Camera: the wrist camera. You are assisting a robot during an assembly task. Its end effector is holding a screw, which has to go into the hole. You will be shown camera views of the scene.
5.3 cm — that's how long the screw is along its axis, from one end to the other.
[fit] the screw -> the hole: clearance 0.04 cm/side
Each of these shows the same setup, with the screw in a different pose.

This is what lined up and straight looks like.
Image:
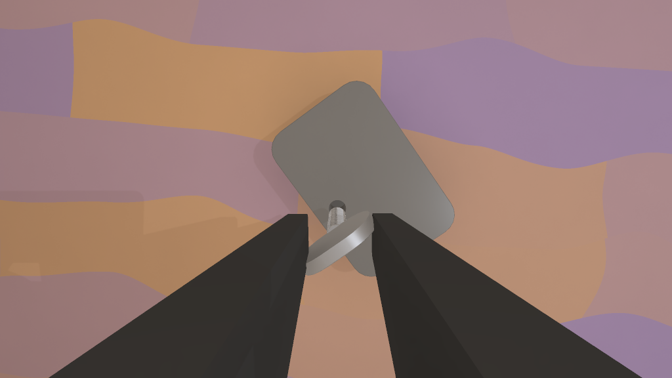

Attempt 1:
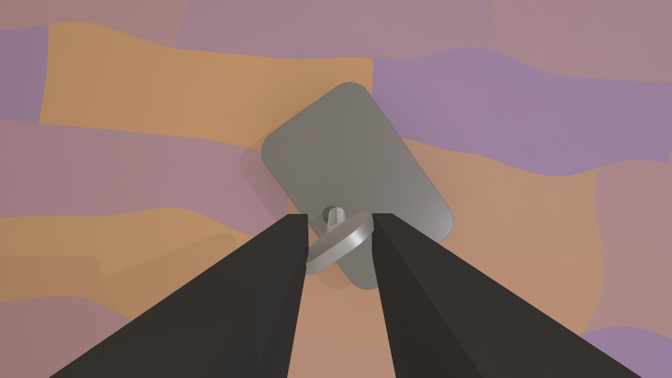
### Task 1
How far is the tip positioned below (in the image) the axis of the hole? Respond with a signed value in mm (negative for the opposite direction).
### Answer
0
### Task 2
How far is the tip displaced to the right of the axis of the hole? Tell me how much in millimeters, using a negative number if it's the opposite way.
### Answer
3
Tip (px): [337, 215]
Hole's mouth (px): [331, 215]
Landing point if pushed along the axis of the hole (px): [336, 214]
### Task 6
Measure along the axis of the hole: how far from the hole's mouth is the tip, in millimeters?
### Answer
Can't tell exactly from nearly end-on: about 0 to 16 mm. A look from the side would help.

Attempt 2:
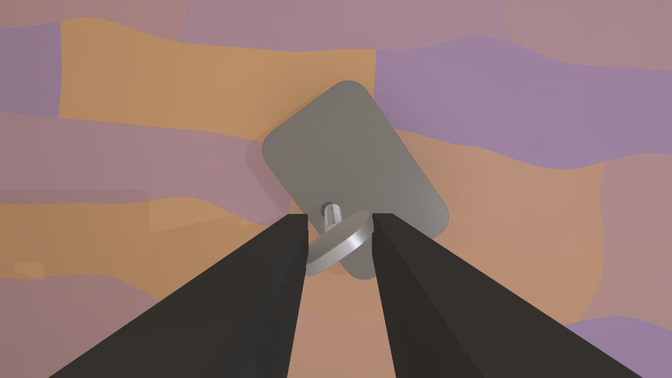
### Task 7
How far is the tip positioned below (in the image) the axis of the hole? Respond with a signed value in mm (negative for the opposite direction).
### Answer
-2
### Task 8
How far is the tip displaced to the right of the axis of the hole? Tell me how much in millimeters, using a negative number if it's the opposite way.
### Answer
2
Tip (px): [332, 211]
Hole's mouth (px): [329, 210]
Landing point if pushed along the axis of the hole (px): [333, 206]
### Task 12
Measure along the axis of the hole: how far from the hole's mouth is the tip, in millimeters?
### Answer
Can't tell exactly from nearly end-on: about 5 to 24 mm. A look from the side would help.

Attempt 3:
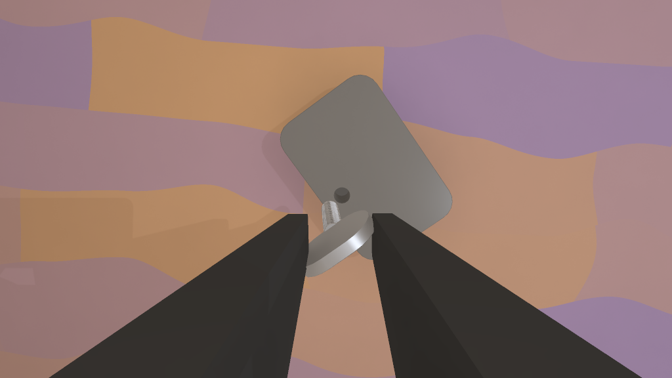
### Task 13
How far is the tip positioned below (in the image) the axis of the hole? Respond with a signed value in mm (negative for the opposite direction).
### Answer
1
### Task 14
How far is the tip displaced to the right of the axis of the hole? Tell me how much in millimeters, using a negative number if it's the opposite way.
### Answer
-6
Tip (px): [329, 208]
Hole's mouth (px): [341, 195]
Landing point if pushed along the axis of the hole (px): [331, 197]
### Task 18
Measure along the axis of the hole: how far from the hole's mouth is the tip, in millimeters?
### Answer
Can't tell exactly from nearly end-on: about 20 to 42 mm. A look from the side would help.

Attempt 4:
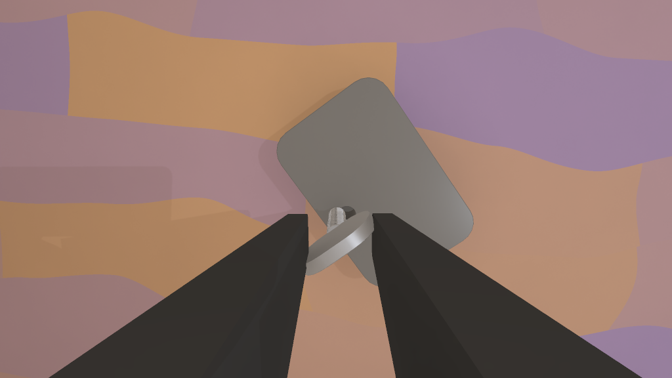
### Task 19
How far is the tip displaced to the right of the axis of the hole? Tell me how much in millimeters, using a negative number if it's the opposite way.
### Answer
-4
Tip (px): [337, 215]
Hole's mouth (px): [346, 214]
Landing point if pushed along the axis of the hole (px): [337, 214]
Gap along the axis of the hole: 2 mm

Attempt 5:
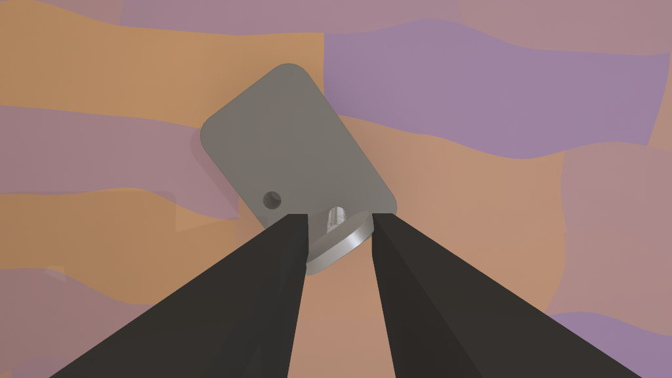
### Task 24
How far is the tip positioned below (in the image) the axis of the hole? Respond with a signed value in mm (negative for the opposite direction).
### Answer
6
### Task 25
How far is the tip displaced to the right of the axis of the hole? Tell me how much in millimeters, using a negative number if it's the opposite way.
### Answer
31
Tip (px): [337, 214]
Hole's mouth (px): [272, 200]
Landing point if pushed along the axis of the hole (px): [337, 213]
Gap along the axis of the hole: 3 mm

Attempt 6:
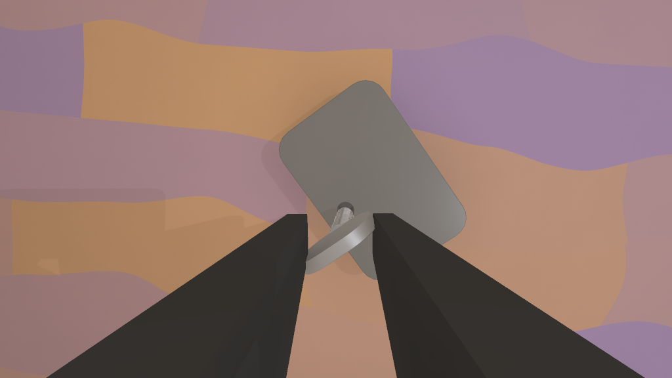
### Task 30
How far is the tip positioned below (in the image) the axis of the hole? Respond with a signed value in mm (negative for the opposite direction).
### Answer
0
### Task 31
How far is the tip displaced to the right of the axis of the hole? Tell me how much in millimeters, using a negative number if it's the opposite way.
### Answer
0
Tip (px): [345, 215]
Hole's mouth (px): [345, 210]
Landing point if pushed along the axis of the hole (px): [345, 210]
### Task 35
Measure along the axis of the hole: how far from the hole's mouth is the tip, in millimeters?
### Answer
Can't tell exactly from nearly end-on: about 5 to 24 mm. A look from the side would help.

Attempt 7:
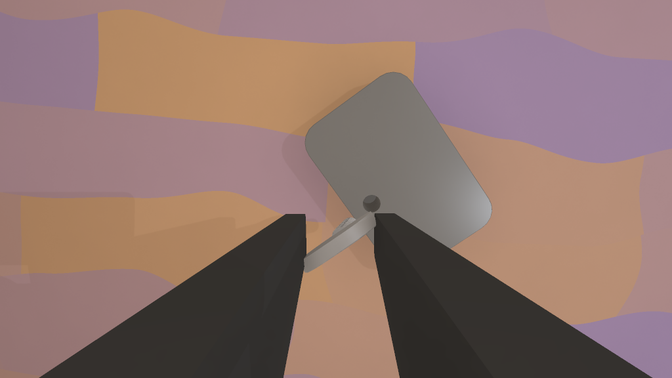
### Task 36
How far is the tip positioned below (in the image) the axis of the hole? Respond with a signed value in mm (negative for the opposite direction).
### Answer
8
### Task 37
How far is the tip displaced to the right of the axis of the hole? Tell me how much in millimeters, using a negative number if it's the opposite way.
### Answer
-10
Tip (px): [350, 225]
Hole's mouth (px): [371, 203]
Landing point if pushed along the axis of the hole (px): [350, 219]
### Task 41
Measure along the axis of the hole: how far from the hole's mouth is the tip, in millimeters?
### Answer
Can't tell exactly from nearly end-on: about 5 to 24 mm. A look from the side would help.
